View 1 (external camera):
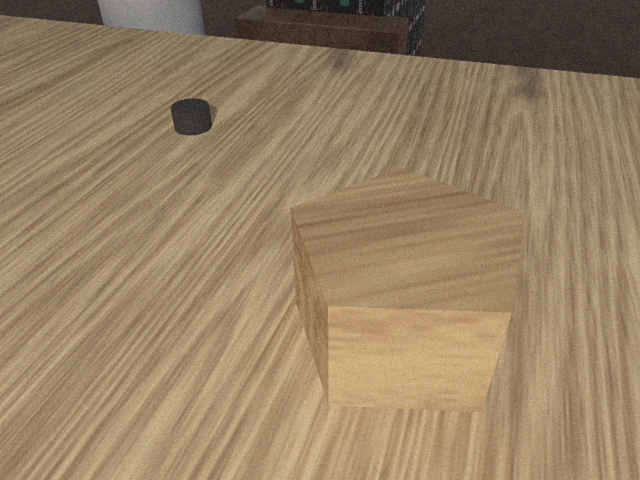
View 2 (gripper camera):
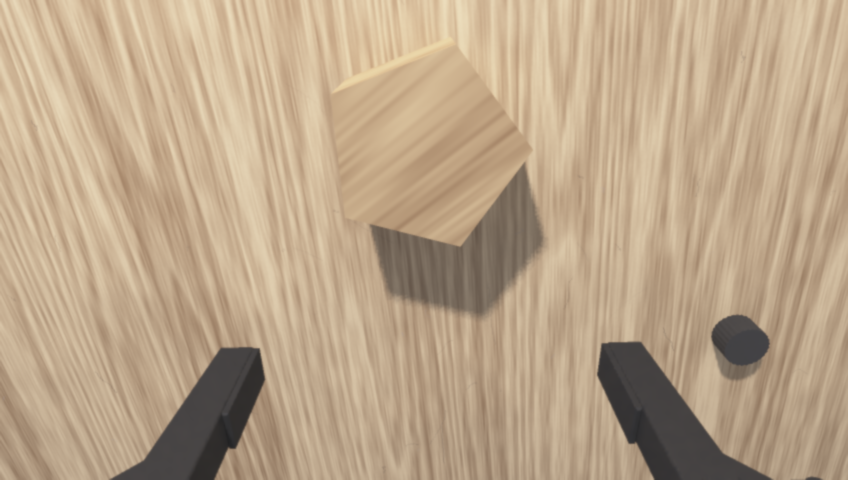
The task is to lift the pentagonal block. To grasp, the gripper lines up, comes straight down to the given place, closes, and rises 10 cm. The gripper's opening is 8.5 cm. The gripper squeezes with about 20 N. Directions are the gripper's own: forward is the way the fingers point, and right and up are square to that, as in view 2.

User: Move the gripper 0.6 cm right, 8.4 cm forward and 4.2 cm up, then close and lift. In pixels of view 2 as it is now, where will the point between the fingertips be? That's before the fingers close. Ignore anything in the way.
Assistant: (442, 124)

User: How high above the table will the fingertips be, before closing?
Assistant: 2.0 cm

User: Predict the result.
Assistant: It's held firmly, and lifts cleanly.
